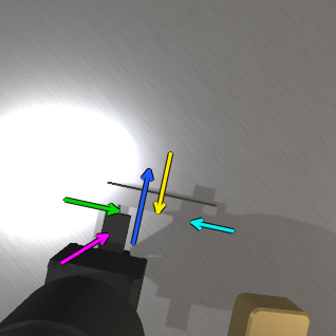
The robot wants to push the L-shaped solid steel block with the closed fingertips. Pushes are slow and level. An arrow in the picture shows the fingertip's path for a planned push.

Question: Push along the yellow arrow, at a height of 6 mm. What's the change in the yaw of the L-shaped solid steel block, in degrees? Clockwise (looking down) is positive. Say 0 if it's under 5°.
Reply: 18
